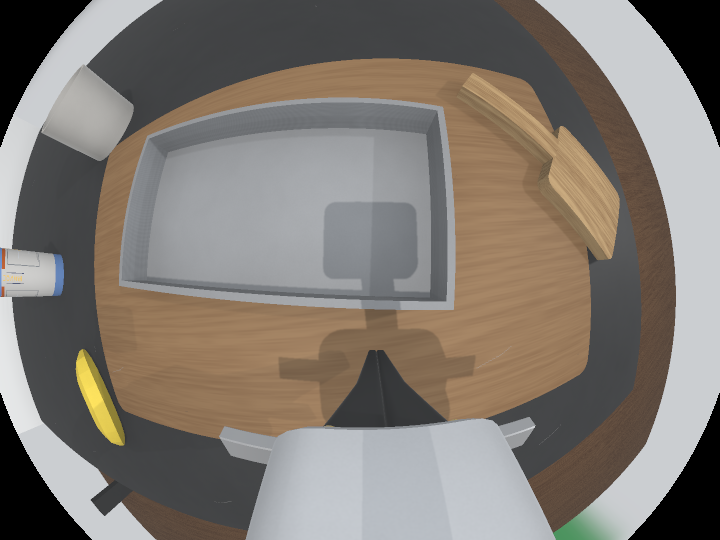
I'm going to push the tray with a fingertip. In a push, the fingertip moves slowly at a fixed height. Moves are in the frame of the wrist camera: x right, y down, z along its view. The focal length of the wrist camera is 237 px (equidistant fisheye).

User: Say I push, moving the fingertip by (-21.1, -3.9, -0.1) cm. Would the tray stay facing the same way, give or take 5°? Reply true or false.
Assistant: true

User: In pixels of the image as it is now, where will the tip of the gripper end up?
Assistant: (111, 279)

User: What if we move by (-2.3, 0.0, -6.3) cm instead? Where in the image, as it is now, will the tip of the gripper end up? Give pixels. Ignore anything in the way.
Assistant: (305, 434)

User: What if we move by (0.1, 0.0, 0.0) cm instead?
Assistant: (376, 358)
